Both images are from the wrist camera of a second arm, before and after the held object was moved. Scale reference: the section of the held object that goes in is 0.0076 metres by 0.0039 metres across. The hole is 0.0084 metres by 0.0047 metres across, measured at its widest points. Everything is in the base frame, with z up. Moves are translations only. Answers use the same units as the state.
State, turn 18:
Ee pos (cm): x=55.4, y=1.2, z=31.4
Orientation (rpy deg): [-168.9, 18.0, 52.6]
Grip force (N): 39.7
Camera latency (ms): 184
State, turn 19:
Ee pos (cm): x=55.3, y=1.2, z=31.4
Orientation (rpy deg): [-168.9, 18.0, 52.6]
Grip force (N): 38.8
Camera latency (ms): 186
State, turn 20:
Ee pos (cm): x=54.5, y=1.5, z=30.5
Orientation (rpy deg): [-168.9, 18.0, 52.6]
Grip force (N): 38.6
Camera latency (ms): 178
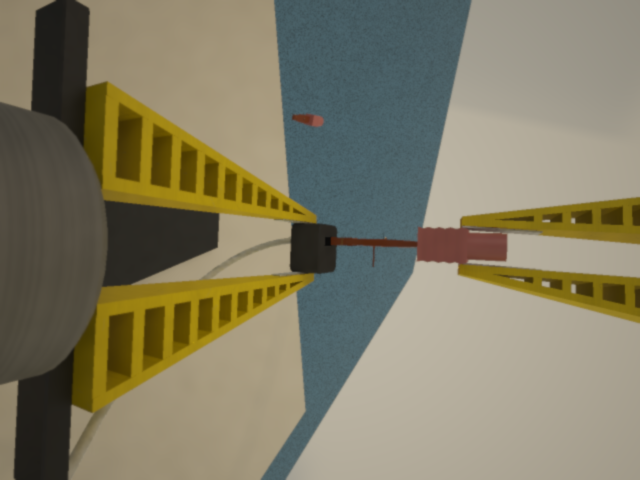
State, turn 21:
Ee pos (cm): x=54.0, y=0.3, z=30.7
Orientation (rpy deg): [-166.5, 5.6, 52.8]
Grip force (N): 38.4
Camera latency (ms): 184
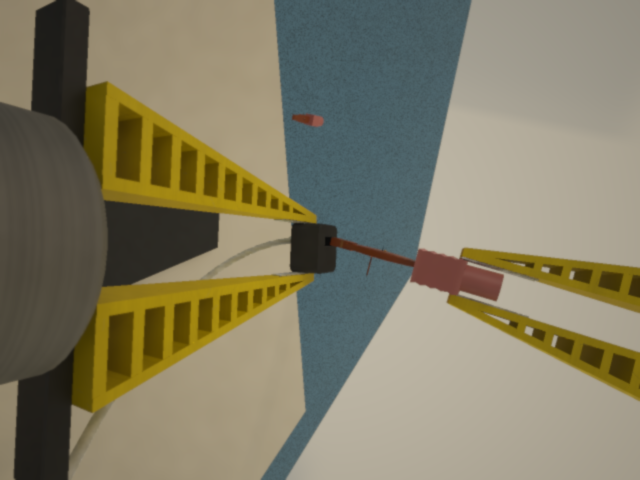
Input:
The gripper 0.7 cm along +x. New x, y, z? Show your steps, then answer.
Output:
Now at x=54.0, y=0.3, z=30.7
Move by x=0.7, y=0.0, z=0.0
x: 54.0 + 0.7 = 54.7
y: 0.3 + 0.0 = 0.3
z: 30.7 + 0.0 = 30.7
Answer: x=54.7, y=0.3, z=30.7

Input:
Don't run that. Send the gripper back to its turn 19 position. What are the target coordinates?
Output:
x=55.3, y=1.2, z=31.4
